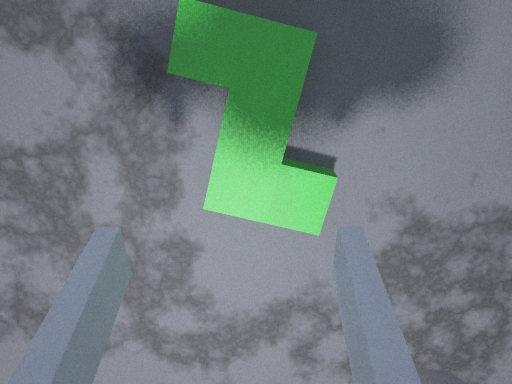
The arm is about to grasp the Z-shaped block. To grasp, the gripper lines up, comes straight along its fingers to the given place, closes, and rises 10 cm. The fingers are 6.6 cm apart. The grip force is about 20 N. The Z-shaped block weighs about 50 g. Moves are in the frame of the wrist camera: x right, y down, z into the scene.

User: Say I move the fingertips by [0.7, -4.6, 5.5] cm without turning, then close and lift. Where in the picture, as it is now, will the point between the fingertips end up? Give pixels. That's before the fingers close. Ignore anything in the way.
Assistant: [252, 131]

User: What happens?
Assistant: It's held firmly, and lifts cleanly.

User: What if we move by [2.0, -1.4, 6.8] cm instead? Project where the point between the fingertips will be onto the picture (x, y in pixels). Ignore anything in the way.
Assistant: [280, 201]

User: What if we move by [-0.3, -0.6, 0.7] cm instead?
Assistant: [223, 228]
